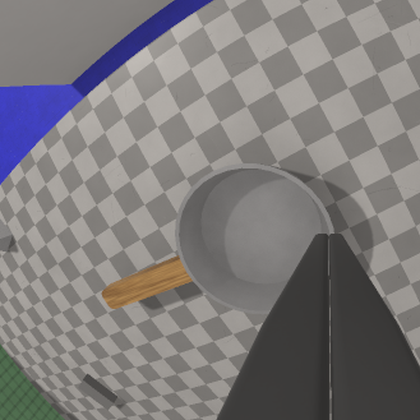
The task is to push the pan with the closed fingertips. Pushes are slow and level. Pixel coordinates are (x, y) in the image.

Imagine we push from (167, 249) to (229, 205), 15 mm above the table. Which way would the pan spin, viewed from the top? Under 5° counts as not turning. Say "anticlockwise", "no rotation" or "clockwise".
clockwise
